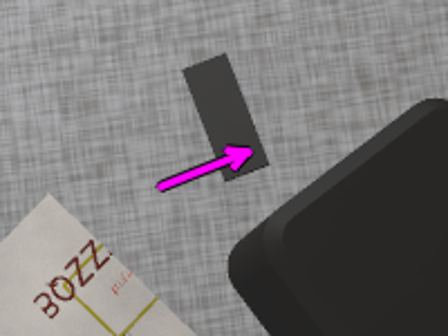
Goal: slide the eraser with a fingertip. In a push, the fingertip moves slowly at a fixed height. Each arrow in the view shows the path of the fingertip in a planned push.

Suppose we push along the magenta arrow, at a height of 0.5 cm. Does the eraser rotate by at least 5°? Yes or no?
Yes
